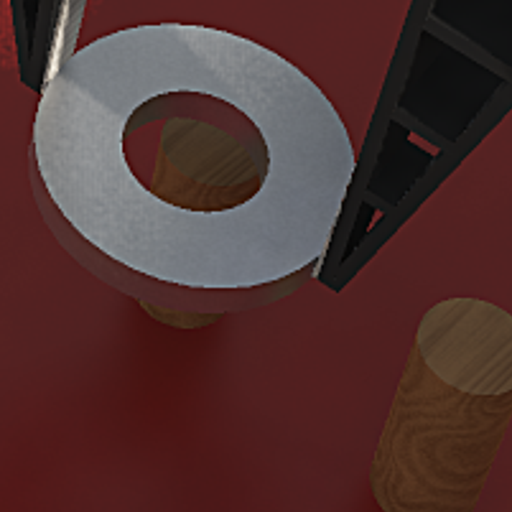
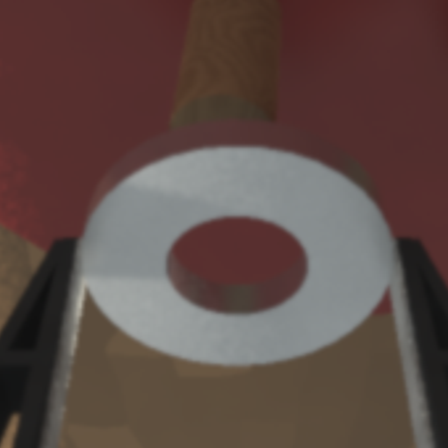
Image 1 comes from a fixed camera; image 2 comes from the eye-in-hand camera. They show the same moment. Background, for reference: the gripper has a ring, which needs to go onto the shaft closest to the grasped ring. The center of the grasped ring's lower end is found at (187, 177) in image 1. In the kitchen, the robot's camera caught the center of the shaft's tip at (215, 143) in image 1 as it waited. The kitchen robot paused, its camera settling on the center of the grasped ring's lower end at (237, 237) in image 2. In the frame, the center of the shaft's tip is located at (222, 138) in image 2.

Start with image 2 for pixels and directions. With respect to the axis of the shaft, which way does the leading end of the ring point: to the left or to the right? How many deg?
3° left

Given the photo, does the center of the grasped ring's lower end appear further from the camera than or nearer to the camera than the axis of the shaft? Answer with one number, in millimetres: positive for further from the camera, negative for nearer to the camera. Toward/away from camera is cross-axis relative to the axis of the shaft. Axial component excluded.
15.6
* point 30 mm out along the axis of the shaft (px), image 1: (241, 27)
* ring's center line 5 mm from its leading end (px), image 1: (192, 159)
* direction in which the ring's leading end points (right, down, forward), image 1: [-0.13, 0.70, 0.70]
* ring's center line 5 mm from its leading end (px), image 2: (237, 257)
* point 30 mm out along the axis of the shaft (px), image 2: (208, 261)
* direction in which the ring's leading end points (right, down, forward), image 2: [0.00, -0.66, 0.75]
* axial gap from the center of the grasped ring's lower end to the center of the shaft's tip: 8.4 mm
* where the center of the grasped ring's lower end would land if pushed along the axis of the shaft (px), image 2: (239, 206)
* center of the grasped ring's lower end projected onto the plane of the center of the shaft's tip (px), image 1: (180, 208)

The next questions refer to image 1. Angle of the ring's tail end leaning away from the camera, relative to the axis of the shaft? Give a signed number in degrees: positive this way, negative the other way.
-1
